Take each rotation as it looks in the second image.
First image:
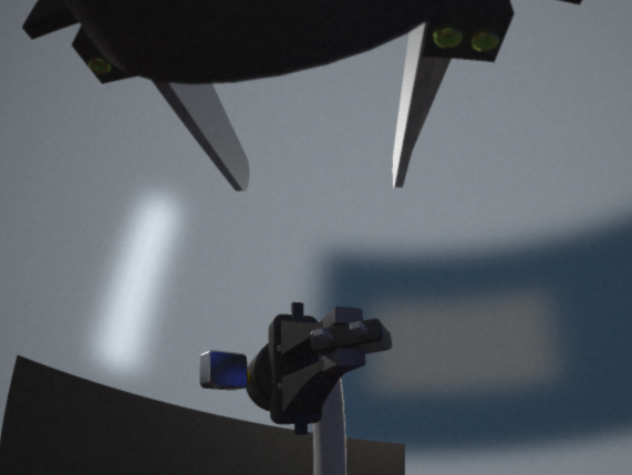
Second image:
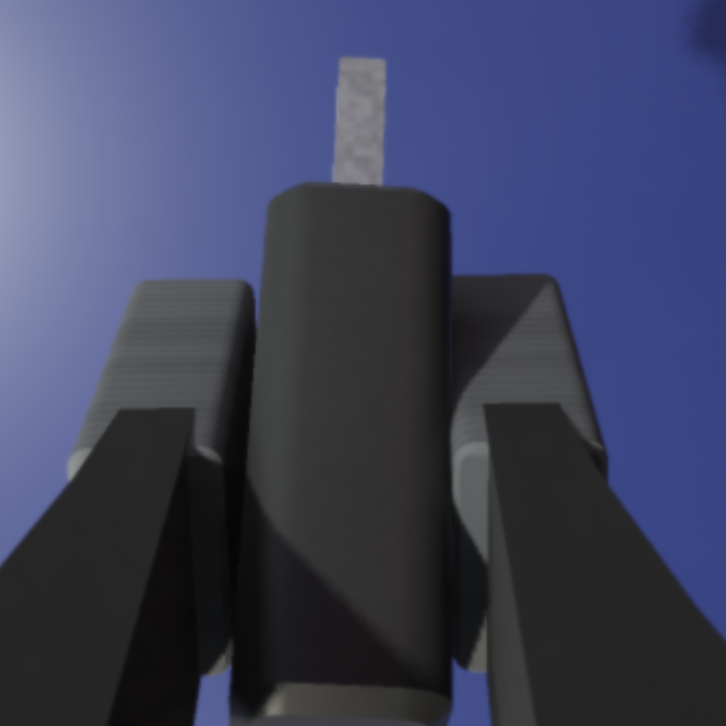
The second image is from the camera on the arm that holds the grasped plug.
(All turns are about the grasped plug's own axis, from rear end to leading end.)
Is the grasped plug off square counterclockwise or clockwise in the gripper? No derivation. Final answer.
clockwise
